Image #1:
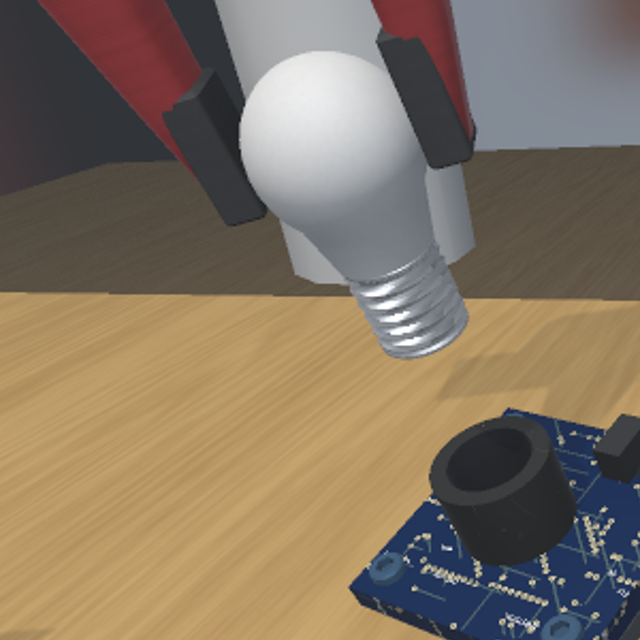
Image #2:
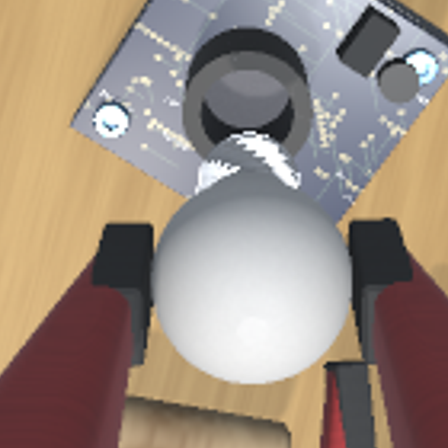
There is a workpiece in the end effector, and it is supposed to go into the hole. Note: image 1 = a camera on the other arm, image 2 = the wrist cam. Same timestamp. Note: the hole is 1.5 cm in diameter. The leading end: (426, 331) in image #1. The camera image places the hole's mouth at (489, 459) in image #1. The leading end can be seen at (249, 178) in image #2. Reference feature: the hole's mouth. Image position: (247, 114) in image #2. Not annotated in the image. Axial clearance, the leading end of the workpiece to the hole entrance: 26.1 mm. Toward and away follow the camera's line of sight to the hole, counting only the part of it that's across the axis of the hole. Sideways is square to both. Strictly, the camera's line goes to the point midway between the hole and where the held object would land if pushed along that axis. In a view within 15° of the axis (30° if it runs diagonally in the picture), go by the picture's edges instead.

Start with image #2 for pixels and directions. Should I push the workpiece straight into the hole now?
Yes. It's lined up and straight, so slide it straight in.
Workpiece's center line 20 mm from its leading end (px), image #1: (366, 210)
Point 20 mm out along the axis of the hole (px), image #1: (441, 364)
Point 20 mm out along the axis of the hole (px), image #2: (248, 161)
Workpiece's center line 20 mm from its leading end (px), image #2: (250, 244)
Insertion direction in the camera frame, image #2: [0.02, -0.26, 0.97]
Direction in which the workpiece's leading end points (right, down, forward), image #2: [0.01, -0.26, 0.96]
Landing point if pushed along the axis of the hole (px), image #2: (247, 114)
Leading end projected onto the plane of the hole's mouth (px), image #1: (489, 459)
